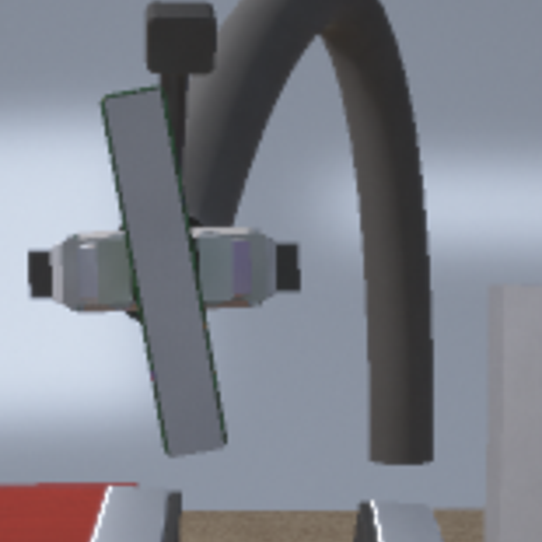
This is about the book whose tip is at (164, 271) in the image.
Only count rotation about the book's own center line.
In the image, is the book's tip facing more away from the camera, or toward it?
Toward
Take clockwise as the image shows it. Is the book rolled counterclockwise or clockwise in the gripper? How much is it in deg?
8.5 deg counterclockwise
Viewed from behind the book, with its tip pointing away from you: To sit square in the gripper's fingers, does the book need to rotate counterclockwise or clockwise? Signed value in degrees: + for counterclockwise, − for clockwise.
8.5
